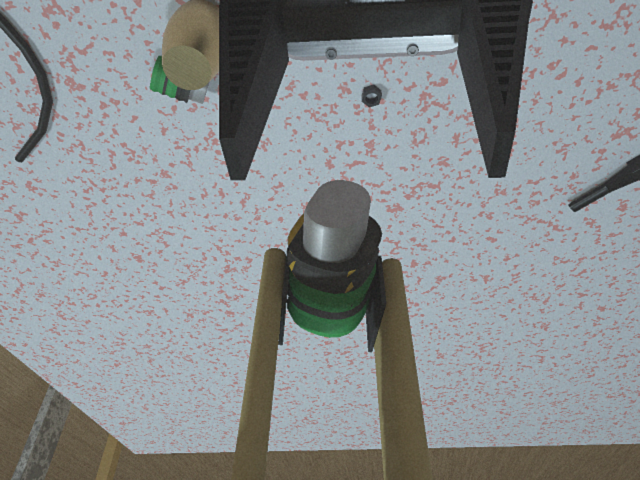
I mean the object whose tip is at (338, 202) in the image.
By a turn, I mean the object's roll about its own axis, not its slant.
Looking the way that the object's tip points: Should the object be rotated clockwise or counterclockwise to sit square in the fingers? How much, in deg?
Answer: 20.3° clockwise
